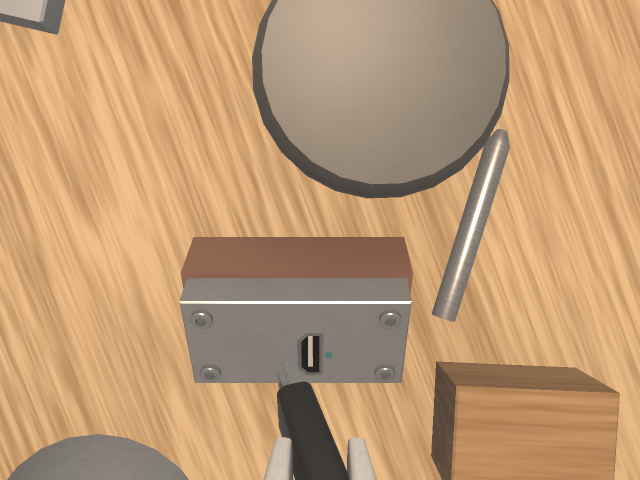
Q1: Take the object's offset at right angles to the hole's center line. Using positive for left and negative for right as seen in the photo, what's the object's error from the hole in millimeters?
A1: +6.3 mm

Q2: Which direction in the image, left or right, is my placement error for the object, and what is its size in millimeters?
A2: Left, 6.3 mm

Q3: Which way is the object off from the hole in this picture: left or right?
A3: left

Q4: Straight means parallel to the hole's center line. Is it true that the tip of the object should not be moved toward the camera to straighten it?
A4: No

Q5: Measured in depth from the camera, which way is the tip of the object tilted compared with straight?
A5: Away from the camera

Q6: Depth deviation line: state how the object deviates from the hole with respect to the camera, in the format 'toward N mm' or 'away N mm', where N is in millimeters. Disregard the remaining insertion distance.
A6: toward 2.3 mm

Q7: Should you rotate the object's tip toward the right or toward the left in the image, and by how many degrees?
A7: Toward the right, 17°
